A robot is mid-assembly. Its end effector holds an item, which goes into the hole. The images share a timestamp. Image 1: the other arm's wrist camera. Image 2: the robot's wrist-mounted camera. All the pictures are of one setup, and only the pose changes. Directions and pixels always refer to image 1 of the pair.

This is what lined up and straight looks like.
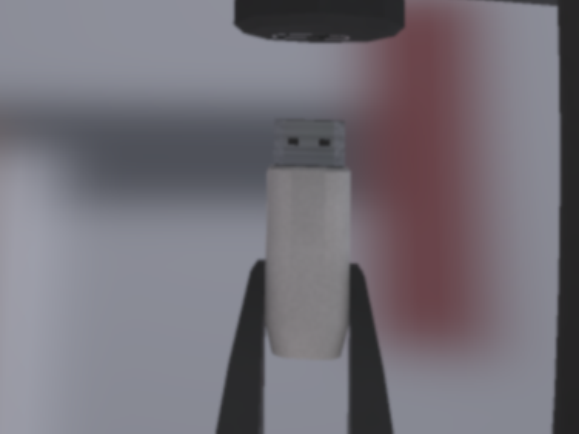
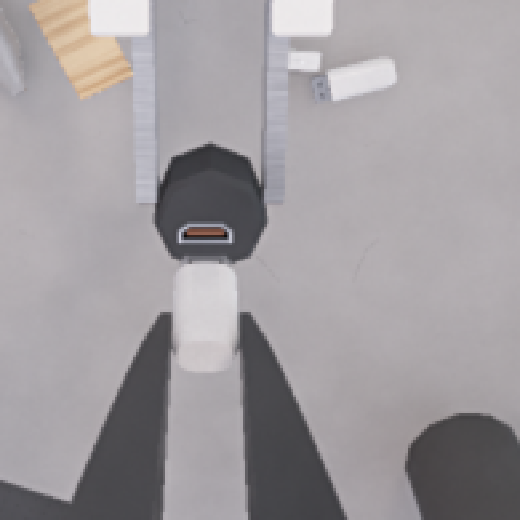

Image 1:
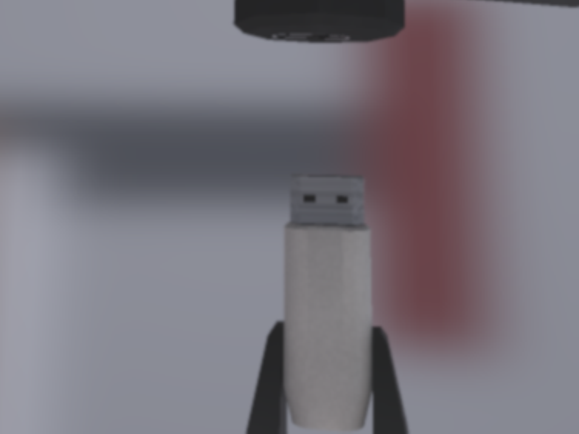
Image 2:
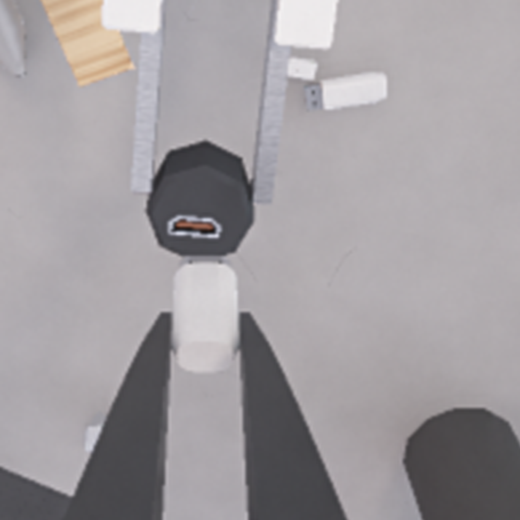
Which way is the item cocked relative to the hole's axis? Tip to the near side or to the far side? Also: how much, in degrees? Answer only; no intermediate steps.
0.3 degrees to the far side
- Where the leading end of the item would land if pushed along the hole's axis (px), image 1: (328, 34)

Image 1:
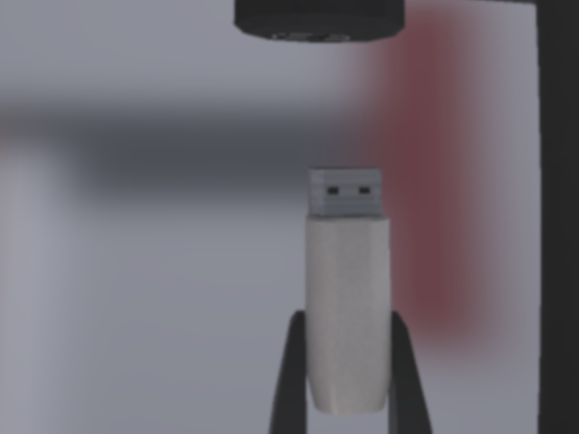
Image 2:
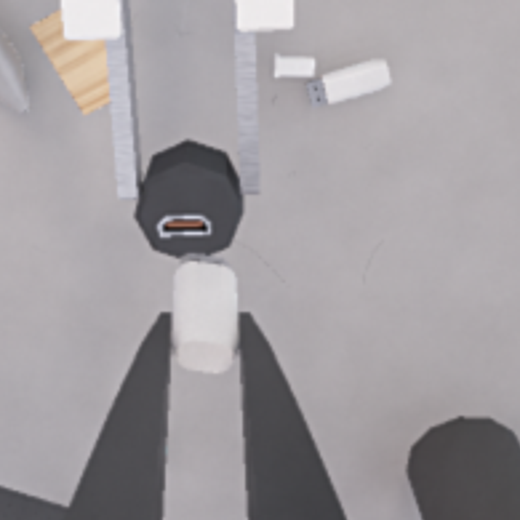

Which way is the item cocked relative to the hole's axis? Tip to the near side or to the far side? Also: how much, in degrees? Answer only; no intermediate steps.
1.9 degrees to the near side
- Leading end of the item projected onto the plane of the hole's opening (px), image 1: (346, 36)
